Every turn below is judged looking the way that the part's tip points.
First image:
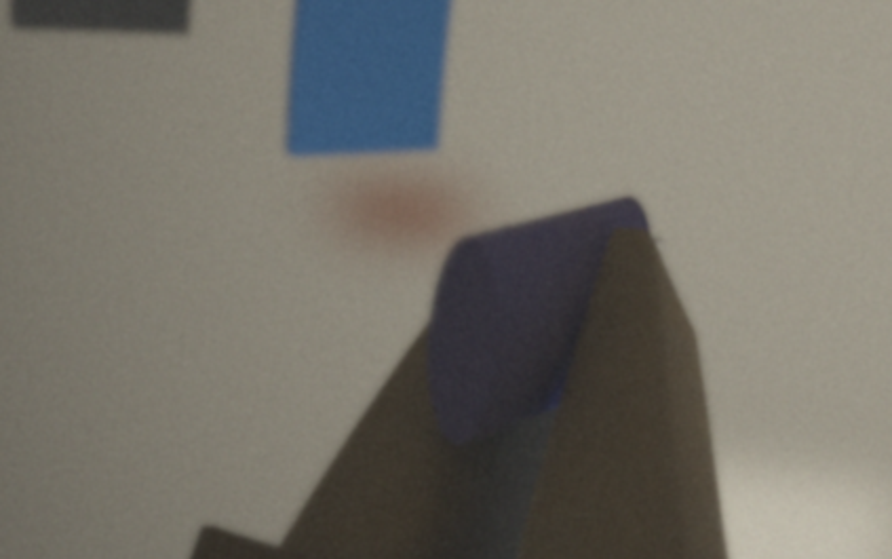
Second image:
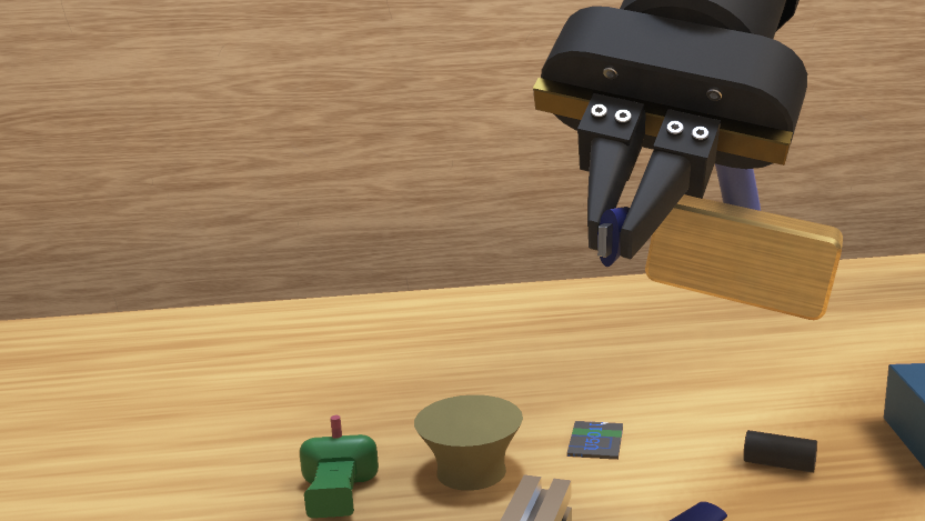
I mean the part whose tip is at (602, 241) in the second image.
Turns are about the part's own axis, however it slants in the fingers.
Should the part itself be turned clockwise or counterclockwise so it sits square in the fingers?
Counterclockwise
